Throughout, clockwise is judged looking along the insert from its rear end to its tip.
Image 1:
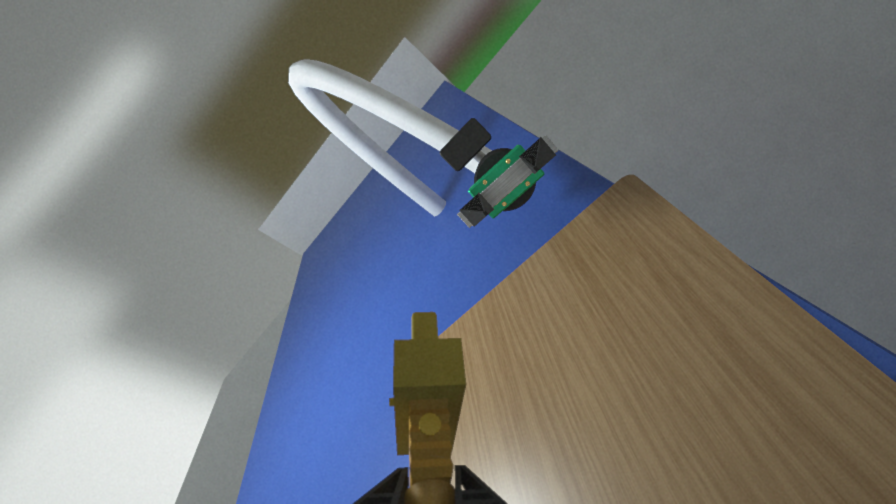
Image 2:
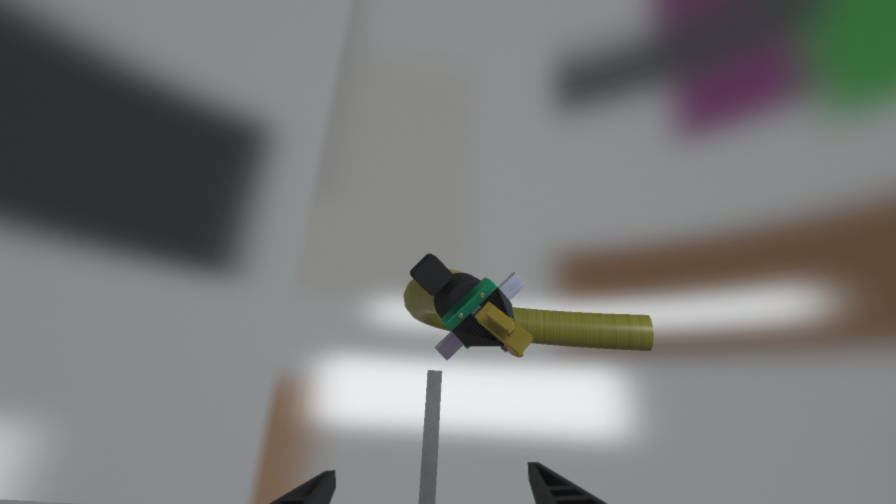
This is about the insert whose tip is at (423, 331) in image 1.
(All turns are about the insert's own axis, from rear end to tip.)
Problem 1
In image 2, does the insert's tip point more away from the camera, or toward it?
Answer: toward

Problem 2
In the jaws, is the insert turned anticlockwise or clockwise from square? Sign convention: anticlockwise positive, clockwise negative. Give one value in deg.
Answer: -6

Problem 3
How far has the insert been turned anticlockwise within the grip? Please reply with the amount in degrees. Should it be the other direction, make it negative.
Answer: -6

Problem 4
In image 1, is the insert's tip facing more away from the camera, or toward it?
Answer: away
